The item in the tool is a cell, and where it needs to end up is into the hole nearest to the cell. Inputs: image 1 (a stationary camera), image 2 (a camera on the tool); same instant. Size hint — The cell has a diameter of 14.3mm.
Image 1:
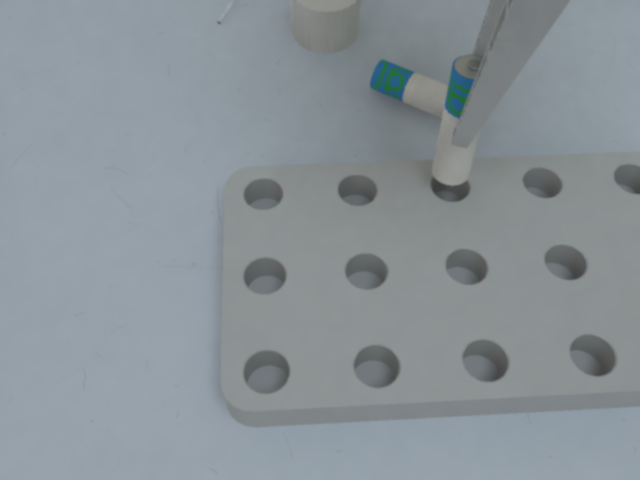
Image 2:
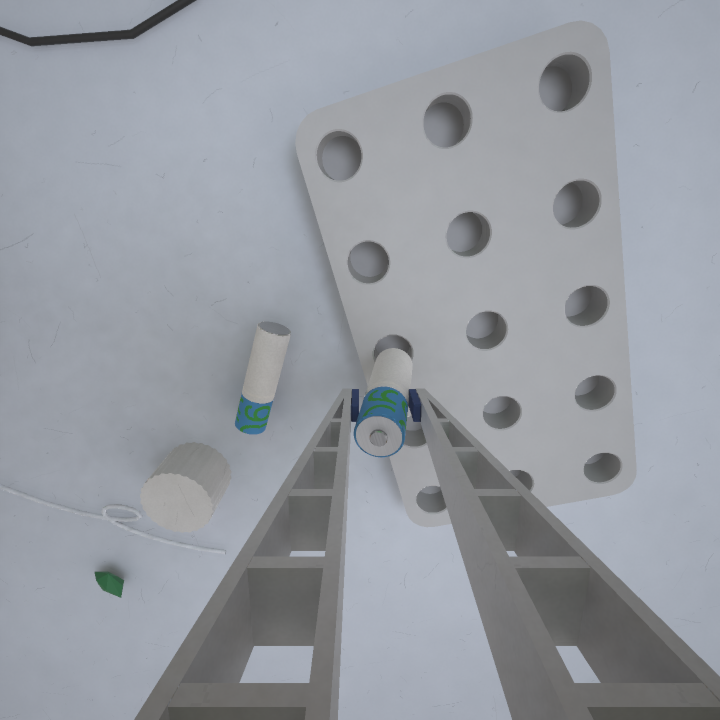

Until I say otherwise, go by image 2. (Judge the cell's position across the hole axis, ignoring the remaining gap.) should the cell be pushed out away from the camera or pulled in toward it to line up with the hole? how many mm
pulled in toward the camera, 1.6 mm

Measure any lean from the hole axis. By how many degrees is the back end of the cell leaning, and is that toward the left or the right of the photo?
6°, toward the left.

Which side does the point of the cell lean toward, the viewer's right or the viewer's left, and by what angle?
The viewer's right, 6°
